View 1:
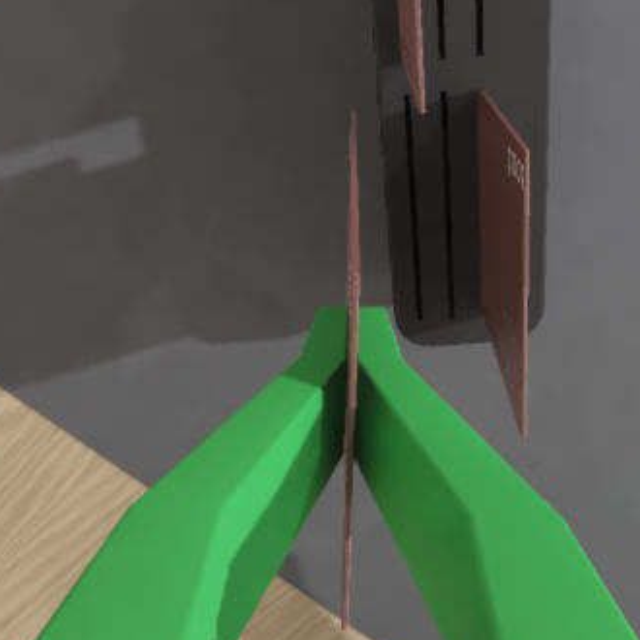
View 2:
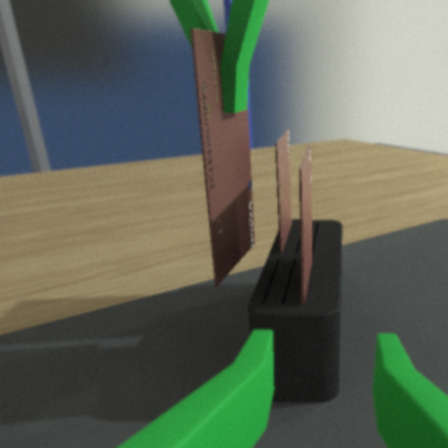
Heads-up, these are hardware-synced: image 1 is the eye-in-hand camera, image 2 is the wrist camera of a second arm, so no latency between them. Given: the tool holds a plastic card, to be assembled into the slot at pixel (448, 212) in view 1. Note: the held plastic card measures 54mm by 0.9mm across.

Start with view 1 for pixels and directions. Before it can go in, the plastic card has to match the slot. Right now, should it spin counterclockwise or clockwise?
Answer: counterclockwise

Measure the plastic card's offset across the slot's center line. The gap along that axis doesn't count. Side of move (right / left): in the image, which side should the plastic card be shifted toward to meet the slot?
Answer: Right

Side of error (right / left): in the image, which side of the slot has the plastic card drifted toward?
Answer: Left
